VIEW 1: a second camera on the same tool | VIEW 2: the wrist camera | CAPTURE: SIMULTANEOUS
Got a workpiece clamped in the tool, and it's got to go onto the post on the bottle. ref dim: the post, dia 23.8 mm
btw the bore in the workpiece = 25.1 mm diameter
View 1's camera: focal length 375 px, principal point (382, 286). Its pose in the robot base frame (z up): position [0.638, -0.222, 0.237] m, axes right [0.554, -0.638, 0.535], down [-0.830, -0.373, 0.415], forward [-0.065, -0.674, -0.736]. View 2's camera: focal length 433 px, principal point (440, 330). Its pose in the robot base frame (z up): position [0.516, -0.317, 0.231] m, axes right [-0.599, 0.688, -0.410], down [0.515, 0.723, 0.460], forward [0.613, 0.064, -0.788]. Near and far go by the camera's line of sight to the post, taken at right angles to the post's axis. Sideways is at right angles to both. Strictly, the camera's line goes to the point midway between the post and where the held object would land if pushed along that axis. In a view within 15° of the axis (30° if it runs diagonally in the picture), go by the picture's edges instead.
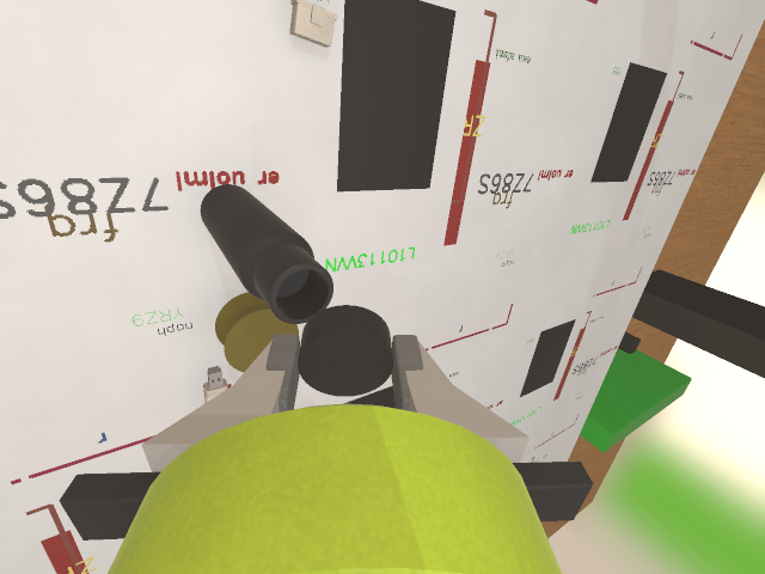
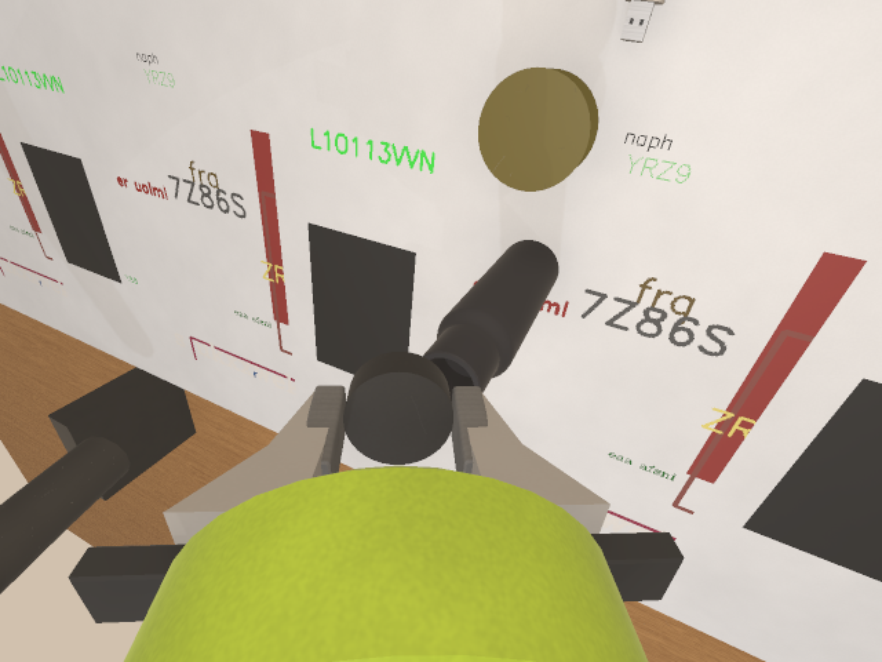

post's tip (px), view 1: (303, 295)
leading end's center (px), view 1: (346, 338)
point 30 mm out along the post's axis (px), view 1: (342, 339)
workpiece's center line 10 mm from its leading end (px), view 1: (346, 361)
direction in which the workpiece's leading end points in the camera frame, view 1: [-0.06, -0.60, 0.80]
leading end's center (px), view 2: (399, 396)
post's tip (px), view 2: (446, 383)
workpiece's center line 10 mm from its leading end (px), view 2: (399, 416)
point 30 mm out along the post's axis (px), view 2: (402, 443)
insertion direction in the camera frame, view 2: [0.41, -0.46, 0.79]
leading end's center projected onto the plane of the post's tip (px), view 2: (430, 359)
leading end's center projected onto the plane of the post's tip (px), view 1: (320, 309)

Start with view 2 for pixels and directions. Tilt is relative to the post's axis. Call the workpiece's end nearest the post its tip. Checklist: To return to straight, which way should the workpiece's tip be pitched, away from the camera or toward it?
The tip should be pitched 22° toward the camera.

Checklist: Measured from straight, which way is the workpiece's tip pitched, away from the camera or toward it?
The tip is pitched 22° away from the camera.

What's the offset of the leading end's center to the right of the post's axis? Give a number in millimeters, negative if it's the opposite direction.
-8.9

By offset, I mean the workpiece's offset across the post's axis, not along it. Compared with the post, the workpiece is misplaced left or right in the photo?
Left

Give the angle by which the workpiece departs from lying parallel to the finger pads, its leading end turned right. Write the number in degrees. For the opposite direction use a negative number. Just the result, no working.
0

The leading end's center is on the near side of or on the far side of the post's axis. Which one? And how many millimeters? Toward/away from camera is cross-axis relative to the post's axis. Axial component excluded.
near side, 3.9 mm

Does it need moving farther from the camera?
Yes.

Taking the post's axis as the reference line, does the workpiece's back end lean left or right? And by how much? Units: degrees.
right, 20°
